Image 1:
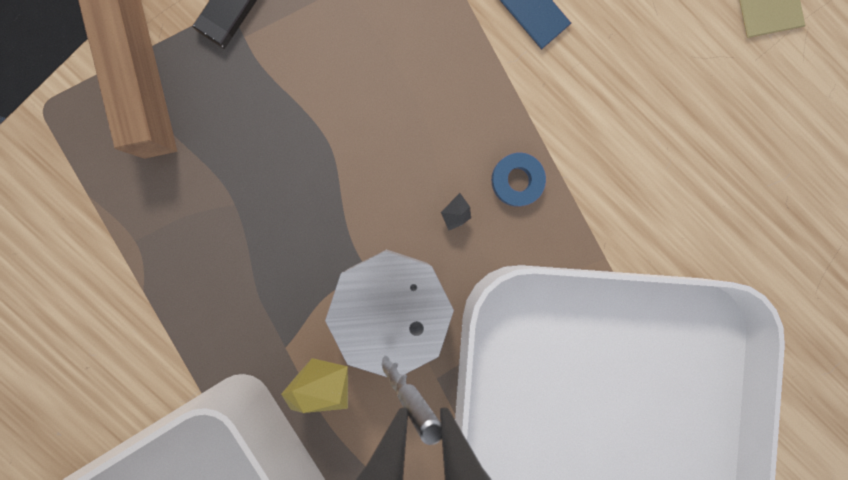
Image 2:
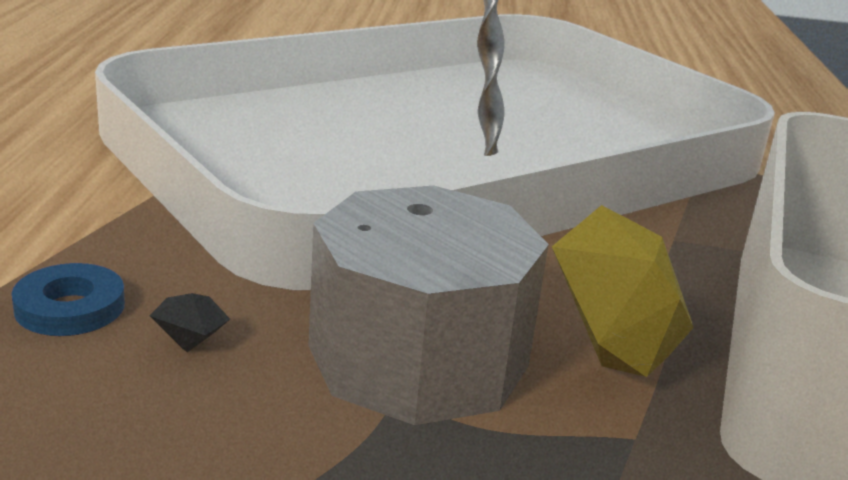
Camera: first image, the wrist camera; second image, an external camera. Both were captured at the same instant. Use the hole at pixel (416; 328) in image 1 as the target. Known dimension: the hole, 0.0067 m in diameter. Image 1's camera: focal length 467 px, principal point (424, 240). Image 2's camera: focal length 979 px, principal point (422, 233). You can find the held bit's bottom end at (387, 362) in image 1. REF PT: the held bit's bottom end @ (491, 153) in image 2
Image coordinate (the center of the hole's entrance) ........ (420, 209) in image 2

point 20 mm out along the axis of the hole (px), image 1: (418, 338)
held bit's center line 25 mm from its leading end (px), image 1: (399, 380)
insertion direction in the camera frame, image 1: [-0.06, 0.00, 1.00]
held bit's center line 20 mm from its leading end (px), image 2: (490, 70)
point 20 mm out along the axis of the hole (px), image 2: (426, 135)
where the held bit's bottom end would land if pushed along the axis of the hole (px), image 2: (482, 220)
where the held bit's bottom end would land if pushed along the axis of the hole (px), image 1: (388, 351)

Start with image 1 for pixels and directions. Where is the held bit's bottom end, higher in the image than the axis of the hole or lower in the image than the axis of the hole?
lower

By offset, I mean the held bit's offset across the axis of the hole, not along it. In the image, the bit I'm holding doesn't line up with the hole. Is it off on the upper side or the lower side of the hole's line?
lower

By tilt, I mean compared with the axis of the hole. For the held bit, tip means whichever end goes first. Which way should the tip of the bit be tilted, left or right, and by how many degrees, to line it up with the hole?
Right, 10.4 degrees

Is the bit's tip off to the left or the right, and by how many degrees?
The left, 10.4°

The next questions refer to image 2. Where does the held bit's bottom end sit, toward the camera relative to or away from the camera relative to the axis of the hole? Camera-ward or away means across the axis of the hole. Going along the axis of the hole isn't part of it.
toward

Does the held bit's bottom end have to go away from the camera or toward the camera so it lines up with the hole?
away
